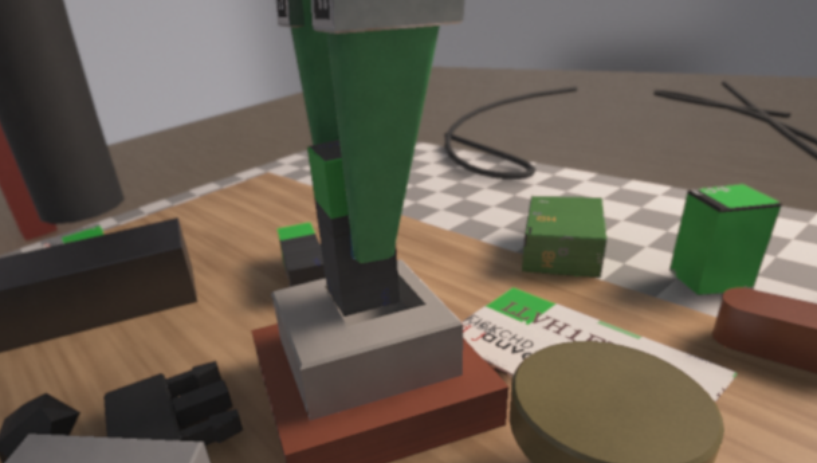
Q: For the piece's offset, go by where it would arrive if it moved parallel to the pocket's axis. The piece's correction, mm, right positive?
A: 3.5 mm
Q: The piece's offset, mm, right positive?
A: -3.5 mm
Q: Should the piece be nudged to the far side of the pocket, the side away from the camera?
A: Yes
